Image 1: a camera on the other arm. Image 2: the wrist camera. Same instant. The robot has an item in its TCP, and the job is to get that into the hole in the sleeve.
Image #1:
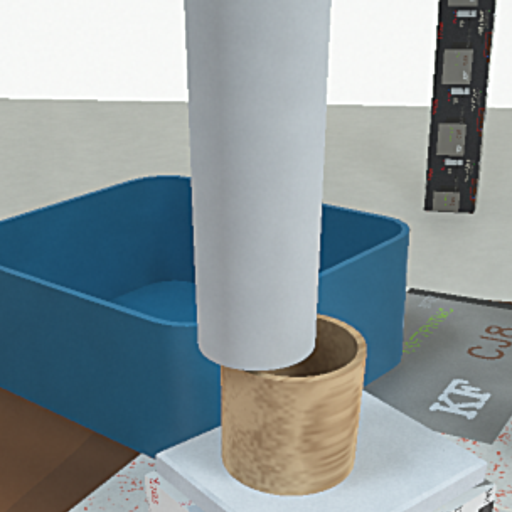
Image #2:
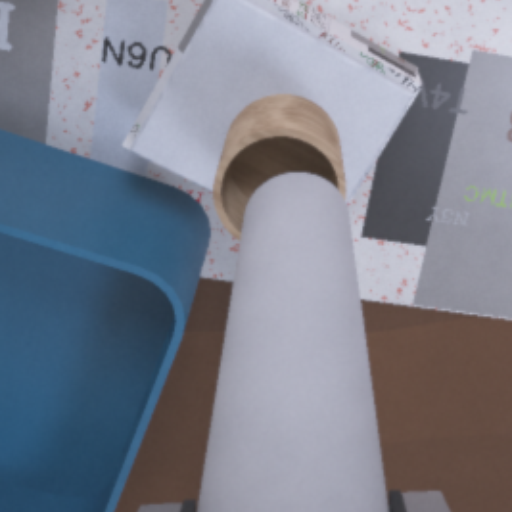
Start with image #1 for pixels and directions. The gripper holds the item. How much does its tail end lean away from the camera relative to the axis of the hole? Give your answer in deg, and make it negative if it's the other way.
0

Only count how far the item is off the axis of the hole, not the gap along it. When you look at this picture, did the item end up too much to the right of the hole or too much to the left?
left

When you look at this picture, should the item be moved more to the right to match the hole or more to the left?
right

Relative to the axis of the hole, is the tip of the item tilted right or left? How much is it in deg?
1° right

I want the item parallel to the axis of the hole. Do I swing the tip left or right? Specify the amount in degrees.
1° left
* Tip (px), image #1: [256, 341]
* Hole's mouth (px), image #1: [293, 344]
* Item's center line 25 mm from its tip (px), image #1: [256, 235]
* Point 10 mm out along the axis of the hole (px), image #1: [295, 304]
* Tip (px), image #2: [296, 221]
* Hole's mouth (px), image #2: [280, 191]
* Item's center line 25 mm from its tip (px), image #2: [296, 271]
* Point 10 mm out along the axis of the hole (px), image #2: [279, 208]
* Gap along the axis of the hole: 1 mm
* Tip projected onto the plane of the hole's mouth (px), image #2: [296, 219]
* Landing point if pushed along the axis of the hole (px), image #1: [256, 346]
